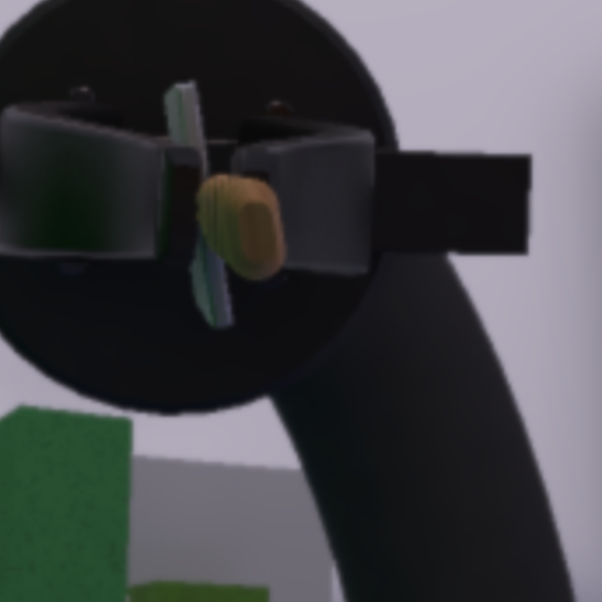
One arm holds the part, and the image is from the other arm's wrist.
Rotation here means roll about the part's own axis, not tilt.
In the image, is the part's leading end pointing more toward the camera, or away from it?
Toward
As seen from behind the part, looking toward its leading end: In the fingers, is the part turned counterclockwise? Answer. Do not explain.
No
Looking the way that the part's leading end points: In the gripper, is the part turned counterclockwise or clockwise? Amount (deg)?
Clockwise, 12.0 deg
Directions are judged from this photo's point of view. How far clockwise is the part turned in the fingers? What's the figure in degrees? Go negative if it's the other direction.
-12.0
